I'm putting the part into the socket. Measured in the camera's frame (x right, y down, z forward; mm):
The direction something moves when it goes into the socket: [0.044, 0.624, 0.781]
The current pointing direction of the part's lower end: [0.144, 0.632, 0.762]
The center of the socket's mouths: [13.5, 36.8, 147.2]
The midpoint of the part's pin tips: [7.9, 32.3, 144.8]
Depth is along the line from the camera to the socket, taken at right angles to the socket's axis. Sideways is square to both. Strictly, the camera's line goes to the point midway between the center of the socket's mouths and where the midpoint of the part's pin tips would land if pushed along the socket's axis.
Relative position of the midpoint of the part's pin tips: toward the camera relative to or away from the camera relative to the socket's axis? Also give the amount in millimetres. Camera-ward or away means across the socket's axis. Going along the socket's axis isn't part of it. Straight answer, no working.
1.6 mm away
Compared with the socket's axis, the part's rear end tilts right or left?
left
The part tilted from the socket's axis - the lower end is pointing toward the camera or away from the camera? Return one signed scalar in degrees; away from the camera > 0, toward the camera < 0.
-1
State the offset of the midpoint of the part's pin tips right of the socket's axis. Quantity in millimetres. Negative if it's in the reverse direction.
-5.5
